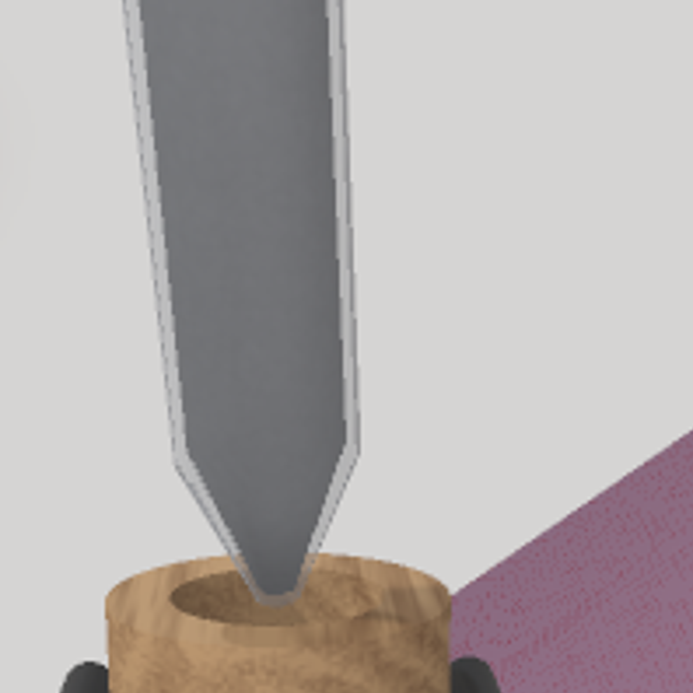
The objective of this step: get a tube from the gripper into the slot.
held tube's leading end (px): (277, 594)
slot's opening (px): (277, 594)
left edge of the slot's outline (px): (170, 596)
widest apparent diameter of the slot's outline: 215 px
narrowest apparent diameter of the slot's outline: 58 px
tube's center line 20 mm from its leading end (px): (257, 323)
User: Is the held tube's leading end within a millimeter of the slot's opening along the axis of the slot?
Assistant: yes
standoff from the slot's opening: 1 mm
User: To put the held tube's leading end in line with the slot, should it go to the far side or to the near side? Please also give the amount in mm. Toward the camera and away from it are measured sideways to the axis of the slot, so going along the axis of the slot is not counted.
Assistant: far side, 2 mm
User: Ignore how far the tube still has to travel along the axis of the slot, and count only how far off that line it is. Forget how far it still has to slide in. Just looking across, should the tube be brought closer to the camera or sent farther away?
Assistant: farther away
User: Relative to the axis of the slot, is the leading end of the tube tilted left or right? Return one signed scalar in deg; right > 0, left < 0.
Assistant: 3
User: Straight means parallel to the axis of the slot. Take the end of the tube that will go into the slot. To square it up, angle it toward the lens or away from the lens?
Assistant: Toward the lens
